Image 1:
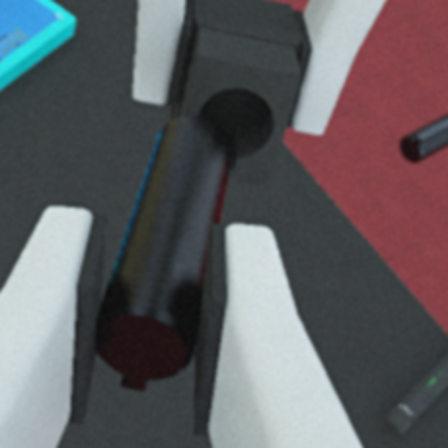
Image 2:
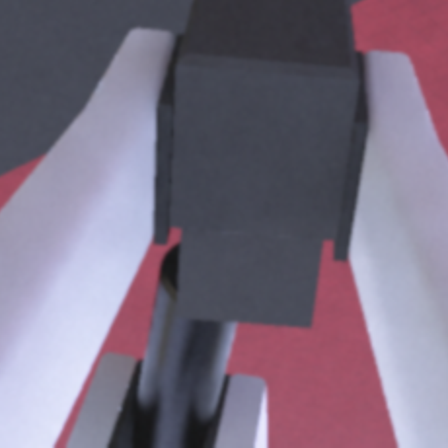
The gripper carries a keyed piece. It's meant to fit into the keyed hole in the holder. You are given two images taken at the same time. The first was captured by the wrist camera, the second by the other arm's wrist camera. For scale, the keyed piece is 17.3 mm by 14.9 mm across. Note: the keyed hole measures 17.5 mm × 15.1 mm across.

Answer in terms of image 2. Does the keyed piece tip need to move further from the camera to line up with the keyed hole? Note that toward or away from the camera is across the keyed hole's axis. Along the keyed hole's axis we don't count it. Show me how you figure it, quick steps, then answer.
Image 2: tip at [205, 269], keyed hole at [248, 263]
Image 1: tip at [195, 147], keyed hole at [235, 124]
Let g be the gap along the axis, d the offset away from image 2's camera, and s the offset to the right in image 2
s ≈ -7.0 mm
In image 2 it looks 1.5 mm out along the axis: 0.74 g - 0.68 d - 0.02 s = 1.5
In image 1 it looks 3.9 mm out along the axis: 0.41 g + 0.87 d + 0.28 s = 3.9
Solving: g = 5.6 mm, d = 4.1 mm
Final answer: No
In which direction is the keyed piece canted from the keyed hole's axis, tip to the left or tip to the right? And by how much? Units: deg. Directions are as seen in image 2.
Right, 6°
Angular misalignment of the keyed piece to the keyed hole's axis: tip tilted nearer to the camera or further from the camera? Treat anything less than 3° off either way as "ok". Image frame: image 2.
Nearer
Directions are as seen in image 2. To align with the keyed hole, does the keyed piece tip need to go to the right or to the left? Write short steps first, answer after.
Tip at [205, 269], keyed hole at [248, 263]
Gap along the axis ≈ 5.5 mm
Pushed straight in, it lands at [206, 243]
Its miss has a component of 43.7 px to the left
Scale that way ≈ 6.21 px/mm
Offset = 43.7 / 6.21 = 7.0 mm
Final answer: Right
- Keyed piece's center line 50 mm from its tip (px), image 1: [145, 333]
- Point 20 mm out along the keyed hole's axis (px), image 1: [238, 170]
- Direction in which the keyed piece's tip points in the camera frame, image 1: [0.15, -0.55, 0.82]
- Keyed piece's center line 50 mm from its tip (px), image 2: [170, 431]
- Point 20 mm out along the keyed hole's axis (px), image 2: [240, 355]
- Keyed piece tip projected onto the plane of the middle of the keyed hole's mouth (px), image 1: [195, 134]
